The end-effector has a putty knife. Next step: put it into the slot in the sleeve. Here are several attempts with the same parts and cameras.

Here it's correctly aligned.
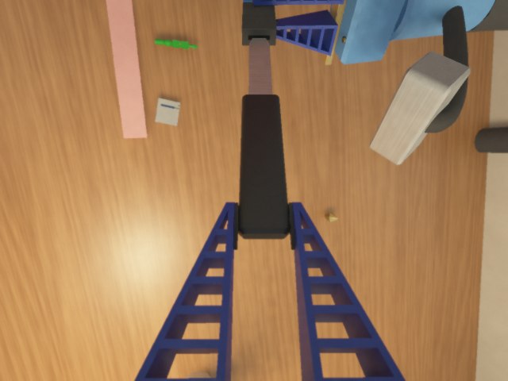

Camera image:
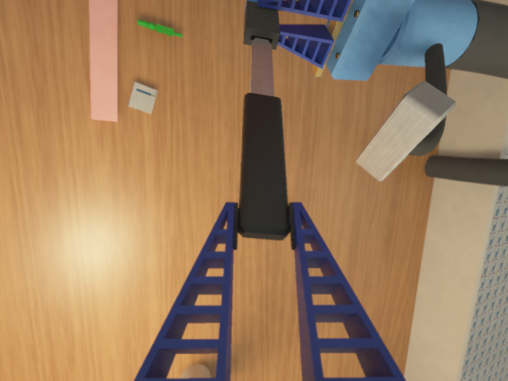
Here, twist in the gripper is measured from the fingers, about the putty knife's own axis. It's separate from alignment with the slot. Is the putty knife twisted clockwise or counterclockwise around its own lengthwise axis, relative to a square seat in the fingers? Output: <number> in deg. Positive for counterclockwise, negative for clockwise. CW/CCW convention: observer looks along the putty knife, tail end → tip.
-10
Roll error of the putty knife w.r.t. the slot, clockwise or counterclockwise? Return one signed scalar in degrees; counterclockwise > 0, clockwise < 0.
0
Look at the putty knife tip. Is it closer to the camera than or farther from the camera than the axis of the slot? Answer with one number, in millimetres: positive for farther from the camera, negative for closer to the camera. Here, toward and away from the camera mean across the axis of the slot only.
-0.1
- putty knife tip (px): (261, 39)
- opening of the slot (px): (261, 39)
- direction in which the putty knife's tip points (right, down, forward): [0.01, -0.83, 0.55]
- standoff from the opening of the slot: 0.4 mm

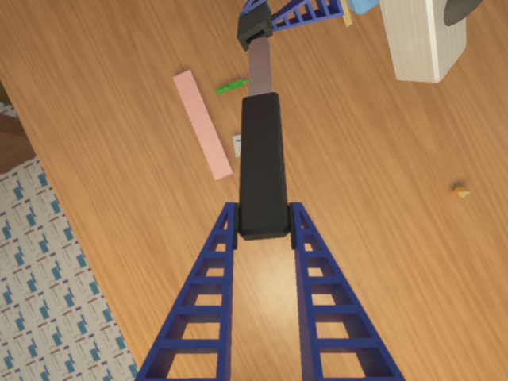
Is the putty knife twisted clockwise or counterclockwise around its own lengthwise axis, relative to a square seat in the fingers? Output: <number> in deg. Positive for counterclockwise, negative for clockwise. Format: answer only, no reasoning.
+13
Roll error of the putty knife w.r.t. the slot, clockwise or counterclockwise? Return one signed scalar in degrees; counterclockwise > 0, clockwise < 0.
-18
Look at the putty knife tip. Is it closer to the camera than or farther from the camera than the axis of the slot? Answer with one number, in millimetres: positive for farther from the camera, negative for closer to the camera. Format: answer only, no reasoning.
-3.3
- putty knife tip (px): (259, 38)
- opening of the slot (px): (254, 36)
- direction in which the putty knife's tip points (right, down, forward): [0.00, -0.84, 0.55]
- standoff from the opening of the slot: 11.0 mm

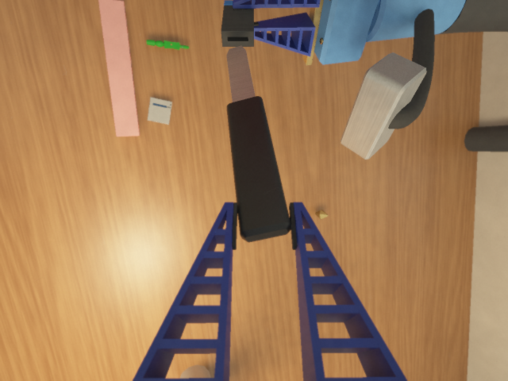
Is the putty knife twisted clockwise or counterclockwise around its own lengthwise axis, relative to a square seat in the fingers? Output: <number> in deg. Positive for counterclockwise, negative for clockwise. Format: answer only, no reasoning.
+12
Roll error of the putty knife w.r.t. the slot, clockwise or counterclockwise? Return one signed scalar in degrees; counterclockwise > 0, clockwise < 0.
+12
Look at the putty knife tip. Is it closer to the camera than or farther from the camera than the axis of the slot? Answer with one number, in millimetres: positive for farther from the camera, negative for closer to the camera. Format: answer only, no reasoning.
-0.5
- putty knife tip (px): (235, 47)
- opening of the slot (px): (237, 39)
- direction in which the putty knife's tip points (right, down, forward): [-0.12, -0.81, 0.58]
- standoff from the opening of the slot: 12.7 mm

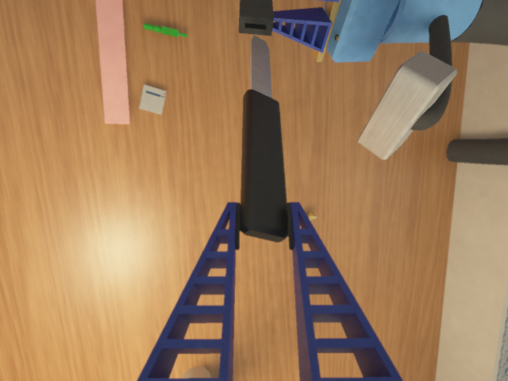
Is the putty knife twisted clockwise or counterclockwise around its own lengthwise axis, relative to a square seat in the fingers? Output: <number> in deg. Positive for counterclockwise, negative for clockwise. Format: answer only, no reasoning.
-30
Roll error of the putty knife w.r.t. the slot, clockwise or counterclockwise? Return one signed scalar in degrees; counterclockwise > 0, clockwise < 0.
-24
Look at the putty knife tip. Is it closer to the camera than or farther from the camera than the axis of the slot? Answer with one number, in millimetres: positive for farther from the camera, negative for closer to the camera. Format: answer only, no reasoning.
+4.1
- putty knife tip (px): (259, 38)
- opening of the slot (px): (255, 26)
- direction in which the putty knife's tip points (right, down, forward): [0.00, -0.84, 0.55]
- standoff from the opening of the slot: 8.9 mm

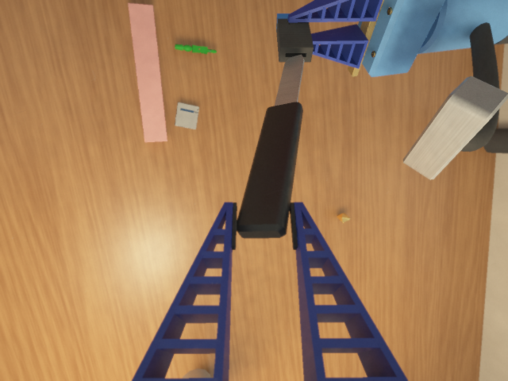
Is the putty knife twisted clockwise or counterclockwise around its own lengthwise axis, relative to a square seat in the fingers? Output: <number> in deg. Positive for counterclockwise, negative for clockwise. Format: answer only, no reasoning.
+20
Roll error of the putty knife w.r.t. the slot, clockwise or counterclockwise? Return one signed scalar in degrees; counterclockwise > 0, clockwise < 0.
+21
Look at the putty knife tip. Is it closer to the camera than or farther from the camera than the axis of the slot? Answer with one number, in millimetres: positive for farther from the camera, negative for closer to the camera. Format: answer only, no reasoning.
-0.1
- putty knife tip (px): (295, 56)
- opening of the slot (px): (295, 55)
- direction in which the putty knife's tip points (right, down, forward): [0.19, -0.77, 0.61]
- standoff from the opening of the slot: 1.9 mm

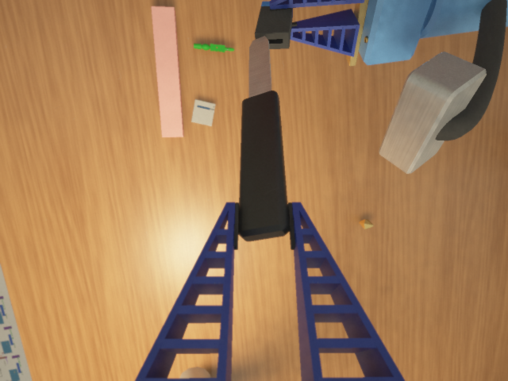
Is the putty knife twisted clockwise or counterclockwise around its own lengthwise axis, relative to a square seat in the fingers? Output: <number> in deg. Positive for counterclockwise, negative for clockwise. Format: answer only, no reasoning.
+22
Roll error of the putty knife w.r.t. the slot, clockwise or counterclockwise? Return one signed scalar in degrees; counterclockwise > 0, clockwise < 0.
+15
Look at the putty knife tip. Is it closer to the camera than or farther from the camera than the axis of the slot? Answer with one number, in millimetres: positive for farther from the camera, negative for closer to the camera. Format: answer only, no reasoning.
-0.7
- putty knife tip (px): (258, 38)
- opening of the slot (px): (272, 41)
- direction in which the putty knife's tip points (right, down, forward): [0.00, -0.84, 0.55]
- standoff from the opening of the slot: 1.7 mm

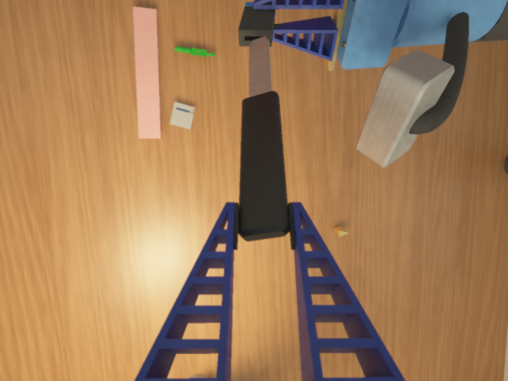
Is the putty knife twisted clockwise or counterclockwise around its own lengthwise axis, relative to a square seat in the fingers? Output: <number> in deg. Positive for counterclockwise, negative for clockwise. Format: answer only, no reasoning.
+19
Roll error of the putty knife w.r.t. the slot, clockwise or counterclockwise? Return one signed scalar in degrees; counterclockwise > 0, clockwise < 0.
+17
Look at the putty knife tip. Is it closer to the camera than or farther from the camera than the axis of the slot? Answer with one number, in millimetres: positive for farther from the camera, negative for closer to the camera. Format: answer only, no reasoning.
-3.9
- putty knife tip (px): (259, 38)
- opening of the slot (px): (255, 38)
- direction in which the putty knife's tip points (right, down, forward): [0.00, -0.84, 0.55]
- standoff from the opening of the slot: 6.8 mm
